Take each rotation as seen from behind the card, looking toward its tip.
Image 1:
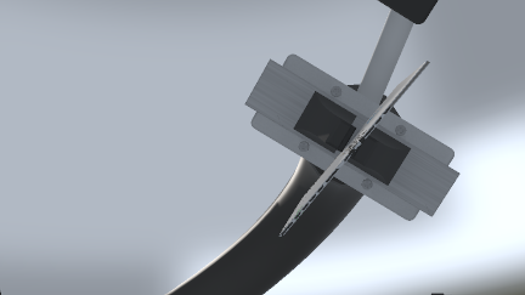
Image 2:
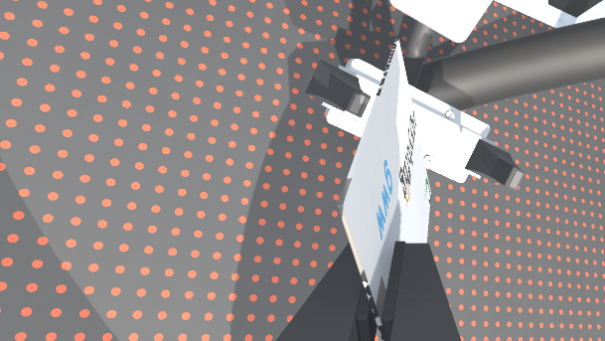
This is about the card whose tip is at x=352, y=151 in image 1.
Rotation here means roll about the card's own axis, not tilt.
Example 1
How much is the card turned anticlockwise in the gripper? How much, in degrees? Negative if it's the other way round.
9

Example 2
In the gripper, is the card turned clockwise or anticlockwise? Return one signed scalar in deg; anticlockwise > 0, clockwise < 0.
9

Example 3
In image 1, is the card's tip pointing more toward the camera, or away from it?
Toward
